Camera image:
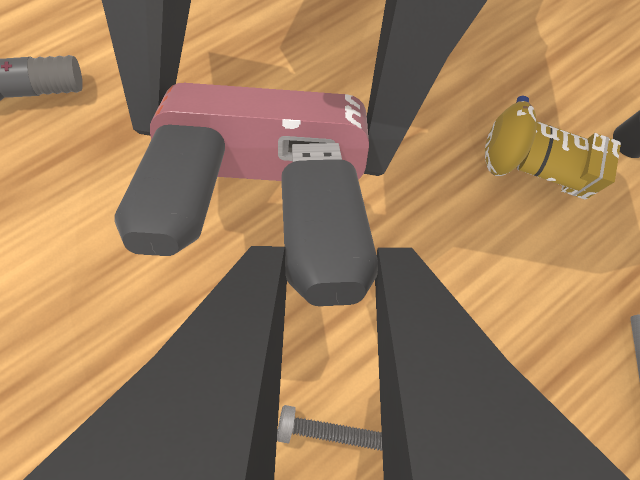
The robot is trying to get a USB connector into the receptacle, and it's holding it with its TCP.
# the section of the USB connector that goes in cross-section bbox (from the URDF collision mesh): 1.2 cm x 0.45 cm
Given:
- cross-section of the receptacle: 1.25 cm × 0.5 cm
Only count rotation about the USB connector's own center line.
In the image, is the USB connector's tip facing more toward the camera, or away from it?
Away

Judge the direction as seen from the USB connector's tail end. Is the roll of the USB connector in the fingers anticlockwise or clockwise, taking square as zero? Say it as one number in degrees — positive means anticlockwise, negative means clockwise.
-1
